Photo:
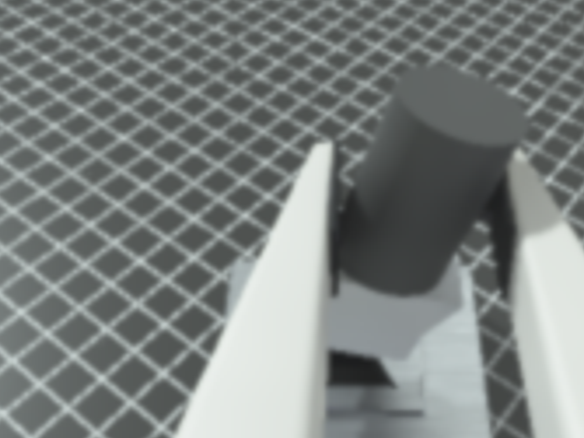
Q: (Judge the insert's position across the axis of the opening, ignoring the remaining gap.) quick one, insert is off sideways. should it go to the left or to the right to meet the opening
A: to the left

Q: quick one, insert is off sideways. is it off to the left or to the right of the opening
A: to the right

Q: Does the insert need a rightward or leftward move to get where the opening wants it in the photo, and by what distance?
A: Leftward, 3 mm

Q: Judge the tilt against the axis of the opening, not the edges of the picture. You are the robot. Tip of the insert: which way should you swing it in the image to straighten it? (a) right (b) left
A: a

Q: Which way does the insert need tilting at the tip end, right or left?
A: Right

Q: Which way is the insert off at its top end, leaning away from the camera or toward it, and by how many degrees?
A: Away from the camera, 2°

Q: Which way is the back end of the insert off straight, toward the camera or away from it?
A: Away from the camera, by 2°.
